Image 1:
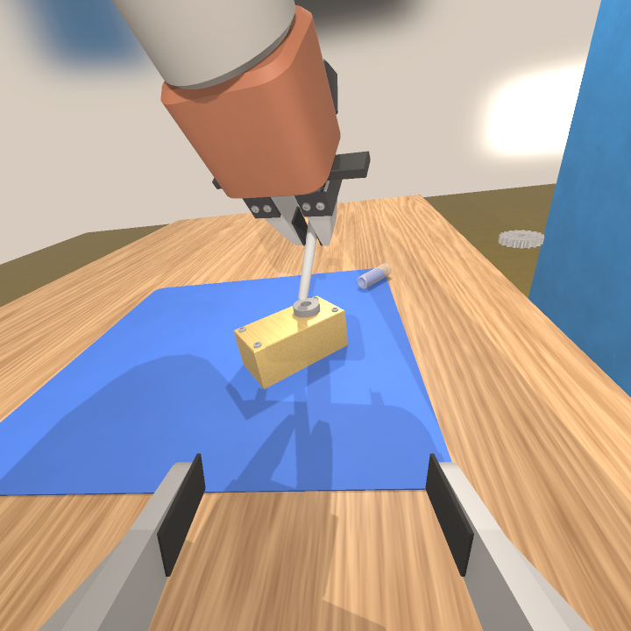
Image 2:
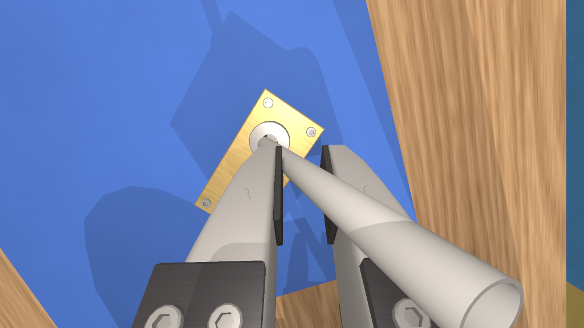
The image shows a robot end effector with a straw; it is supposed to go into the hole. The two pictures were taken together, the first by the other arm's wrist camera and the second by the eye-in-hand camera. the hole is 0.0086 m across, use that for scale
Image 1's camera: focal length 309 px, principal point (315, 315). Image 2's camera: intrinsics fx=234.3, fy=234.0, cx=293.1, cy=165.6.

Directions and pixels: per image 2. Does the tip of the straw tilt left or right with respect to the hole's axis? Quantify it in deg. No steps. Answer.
16.7 degrees left
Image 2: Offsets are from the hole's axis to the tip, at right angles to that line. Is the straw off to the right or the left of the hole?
It's off to the left.
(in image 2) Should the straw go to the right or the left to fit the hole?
It should go to the right.
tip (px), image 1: (302, 297)
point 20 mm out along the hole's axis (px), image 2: (265, 148)
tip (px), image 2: (265, 144)
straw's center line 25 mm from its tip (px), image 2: (276, 153)
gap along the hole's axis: 6 mm
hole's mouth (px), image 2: (269, 142)
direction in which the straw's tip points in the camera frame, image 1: [-0.15, 0.80, 0.58]
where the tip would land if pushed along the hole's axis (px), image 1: (303, 303)
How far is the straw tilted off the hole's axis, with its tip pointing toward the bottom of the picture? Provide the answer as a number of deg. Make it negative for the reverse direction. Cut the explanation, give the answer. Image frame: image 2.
-0.1
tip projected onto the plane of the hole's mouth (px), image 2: (266, 143)
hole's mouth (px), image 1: (305, 303)
